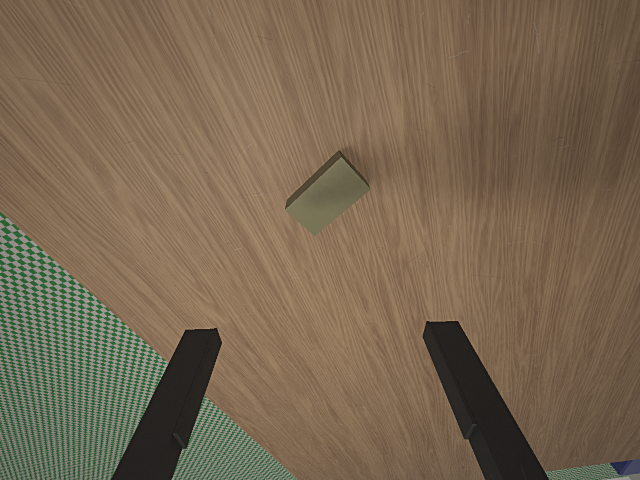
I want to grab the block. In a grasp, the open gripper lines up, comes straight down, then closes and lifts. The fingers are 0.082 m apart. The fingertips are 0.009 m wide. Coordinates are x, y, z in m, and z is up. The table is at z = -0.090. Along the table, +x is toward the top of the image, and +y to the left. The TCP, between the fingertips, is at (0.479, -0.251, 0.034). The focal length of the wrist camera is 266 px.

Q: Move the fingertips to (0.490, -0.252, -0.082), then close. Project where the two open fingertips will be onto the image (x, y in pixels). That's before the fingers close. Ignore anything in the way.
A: (264, 194) and (374, 190)

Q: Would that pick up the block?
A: Yes.
